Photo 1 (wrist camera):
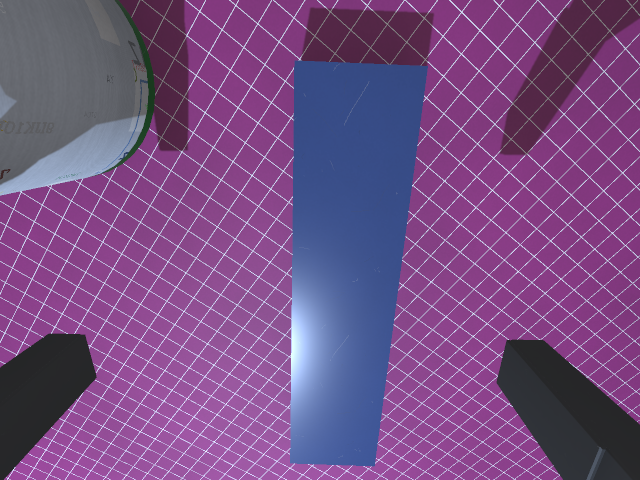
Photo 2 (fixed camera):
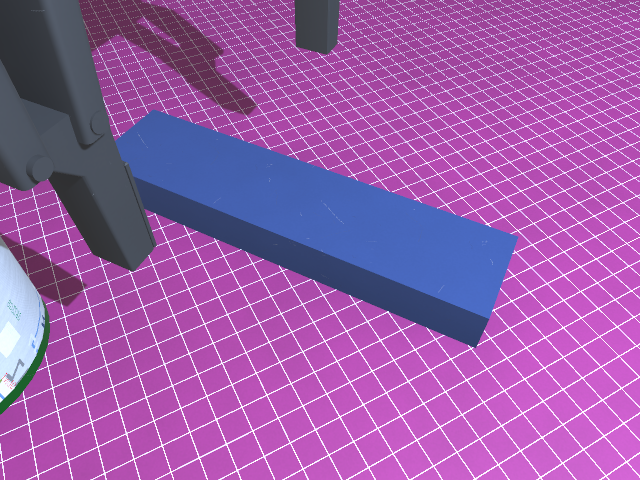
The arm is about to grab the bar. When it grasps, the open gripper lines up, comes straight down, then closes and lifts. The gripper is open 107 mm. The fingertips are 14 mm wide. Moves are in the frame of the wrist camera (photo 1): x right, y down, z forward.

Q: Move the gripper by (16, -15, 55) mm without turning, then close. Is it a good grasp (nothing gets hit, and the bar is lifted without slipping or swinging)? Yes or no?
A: Yes

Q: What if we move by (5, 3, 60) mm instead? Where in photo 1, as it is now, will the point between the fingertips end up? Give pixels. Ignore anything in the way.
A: (318, 316)

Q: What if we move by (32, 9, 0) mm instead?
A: (417, 392)
